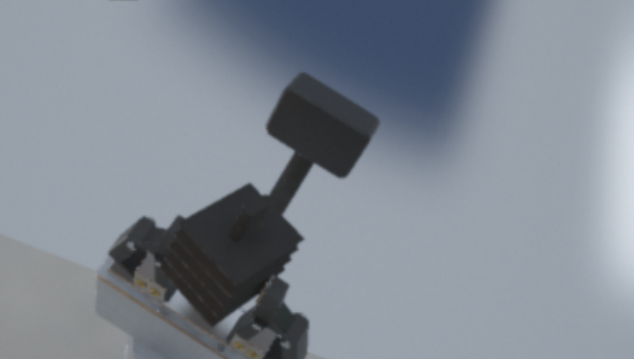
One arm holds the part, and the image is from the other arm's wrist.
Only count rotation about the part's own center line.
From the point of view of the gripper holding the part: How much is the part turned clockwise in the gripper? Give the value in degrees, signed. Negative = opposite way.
-18.4
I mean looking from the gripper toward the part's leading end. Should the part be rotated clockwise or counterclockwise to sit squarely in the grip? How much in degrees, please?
18.4° clockwise
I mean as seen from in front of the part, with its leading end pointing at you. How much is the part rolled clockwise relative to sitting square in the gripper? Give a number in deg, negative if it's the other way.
+18.4
